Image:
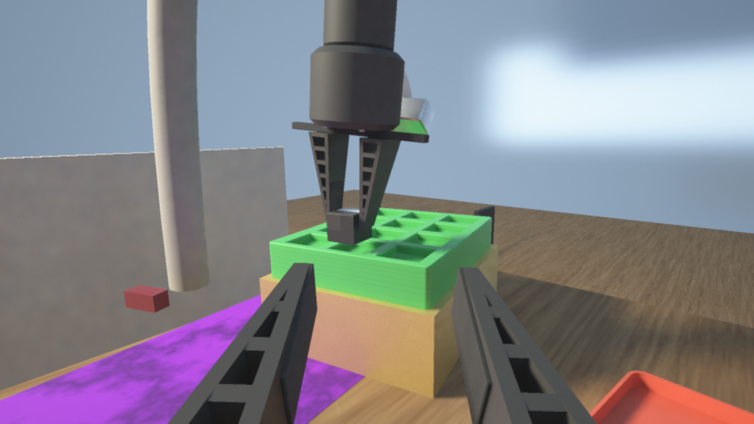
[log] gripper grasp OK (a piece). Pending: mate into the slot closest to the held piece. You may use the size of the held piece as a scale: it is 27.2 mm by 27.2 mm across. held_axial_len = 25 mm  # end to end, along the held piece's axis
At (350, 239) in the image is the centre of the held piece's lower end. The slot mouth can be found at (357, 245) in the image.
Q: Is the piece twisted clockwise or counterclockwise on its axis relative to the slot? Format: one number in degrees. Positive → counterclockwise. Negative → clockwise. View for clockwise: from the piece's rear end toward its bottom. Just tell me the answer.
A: -3

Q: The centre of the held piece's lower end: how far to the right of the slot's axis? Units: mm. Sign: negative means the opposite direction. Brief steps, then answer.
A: Bottom at (350, 239), slot at (357, 245)
Gap along the axis ≈ 6.9 mm
Pushed straight in, it lands at (350, 247)
Its miss has a component of 7.1 px left
Scale that way ≈ 1.17 px/mm
Offset = 7.1 / 1.17 = 6.1 mm
So: -6.1

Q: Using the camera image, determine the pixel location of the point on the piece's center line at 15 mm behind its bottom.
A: (349, 222)

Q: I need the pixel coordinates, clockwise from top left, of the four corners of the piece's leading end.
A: (328, 241), (346, 234), (371, 238), (353, 245)

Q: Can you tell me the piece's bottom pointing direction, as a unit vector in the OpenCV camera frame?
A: [0.02, 0.98, 0.19]

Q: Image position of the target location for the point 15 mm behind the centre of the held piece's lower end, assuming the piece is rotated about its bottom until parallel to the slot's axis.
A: (349, 222)

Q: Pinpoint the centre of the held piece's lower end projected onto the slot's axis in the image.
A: (357, 237)
